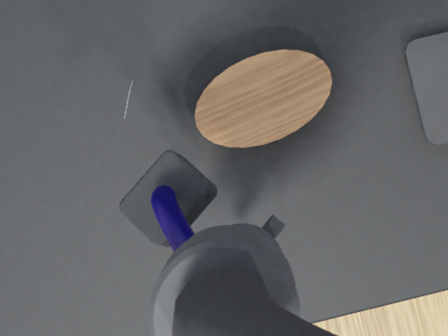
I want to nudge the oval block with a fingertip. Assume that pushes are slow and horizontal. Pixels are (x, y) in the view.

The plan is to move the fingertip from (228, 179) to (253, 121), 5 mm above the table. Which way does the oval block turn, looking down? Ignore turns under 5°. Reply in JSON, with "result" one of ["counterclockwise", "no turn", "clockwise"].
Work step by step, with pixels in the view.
In the view, it goes mostly up.
The center of mass is at (263, 98).
The push's line passes through the center of mass.
Pushing up, through the center of mass, slides it with almost no turn.
Answer: {"result": "no turn"}
